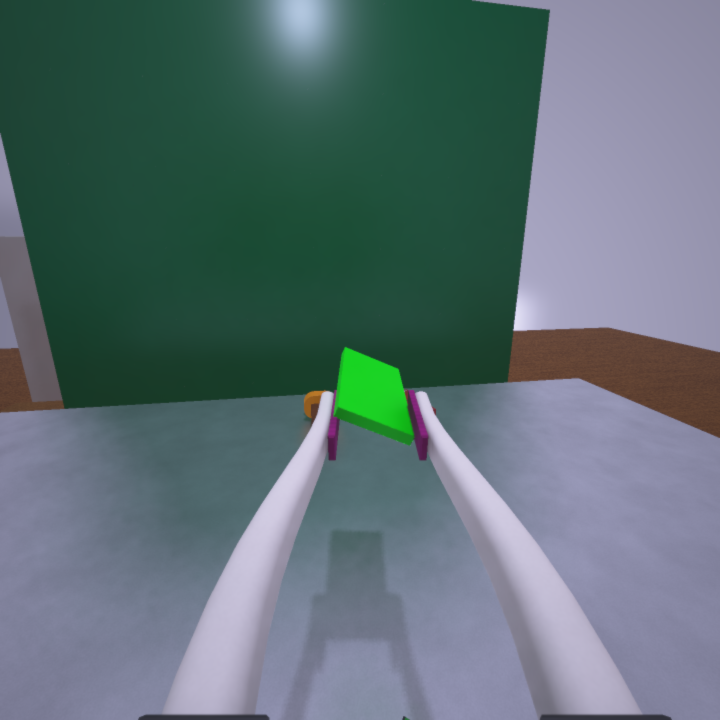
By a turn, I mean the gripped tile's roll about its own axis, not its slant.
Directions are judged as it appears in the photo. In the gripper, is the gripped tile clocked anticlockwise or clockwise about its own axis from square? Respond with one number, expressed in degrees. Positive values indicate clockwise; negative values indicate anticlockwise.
24
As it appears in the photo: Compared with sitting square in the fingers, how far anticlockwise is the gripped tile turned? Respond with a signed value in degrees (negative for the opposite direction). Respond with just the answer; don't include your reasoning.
-24
